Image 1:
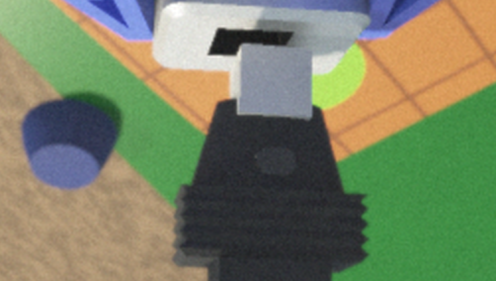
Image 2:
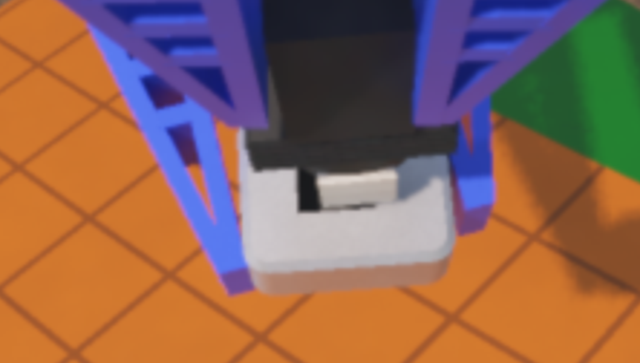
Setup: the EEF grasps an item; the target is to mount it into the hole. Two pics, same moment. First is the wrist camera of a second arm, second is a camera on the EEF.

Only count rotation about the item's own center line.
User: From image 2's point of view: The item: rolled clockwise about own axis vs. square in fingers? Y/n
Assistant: No

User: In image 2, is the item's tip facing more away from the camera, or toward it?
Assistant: Away

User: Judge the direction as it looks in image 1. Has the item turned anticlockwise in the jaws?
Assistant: Yes
